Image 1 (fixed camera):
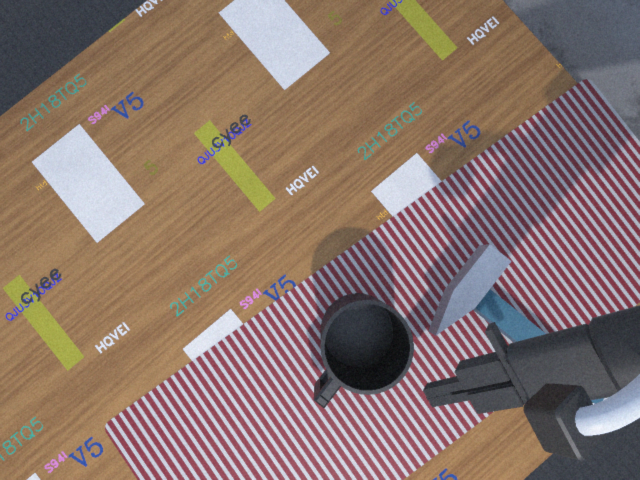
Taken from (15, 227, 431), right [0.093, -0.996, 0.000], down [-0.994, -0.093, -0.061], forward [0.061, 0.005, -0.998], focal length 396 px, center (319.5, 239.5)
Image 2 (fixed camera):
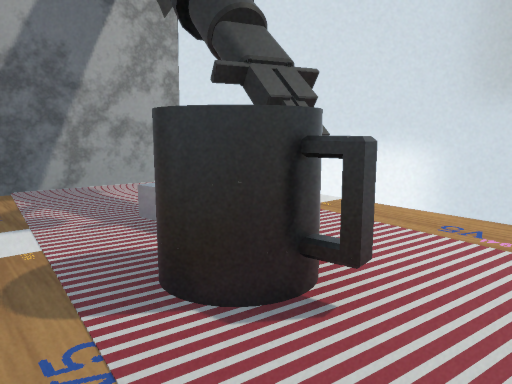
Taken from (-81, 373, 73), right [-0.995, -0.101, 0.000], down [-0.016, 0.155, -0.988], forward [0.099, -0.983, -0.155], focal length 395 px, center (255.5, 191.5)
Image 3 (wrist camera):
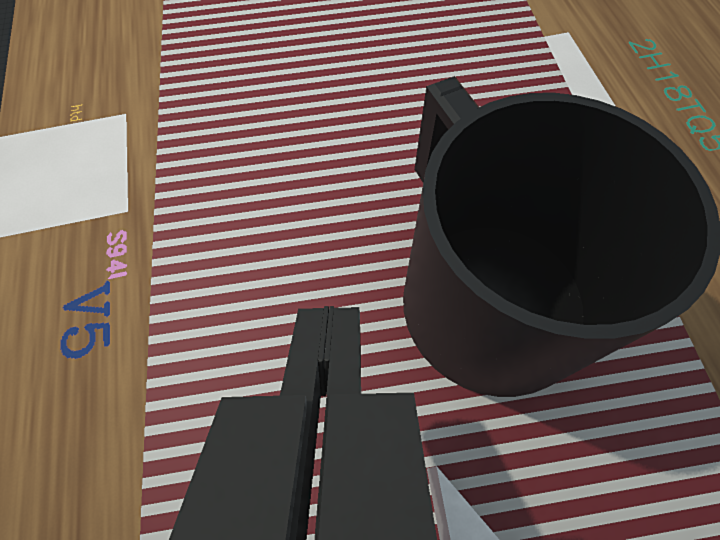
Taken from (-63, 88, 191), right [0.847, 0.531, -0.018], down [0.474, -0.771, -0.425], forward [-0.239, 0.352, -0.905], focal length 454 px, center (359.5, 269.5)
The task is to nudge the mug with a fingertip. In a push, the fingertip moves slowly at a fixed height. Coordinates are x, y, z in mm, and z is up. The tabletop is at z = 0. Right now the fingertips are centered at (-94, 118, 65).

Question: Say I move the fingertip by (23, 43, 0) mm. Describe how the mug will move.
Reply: It slides along with almost no turn.

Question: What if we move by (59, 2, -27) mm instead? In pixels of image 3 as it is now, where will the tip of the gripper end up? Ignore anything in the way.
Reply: (497, 438)

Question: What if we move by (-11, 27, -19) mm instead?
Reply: (350, 262)
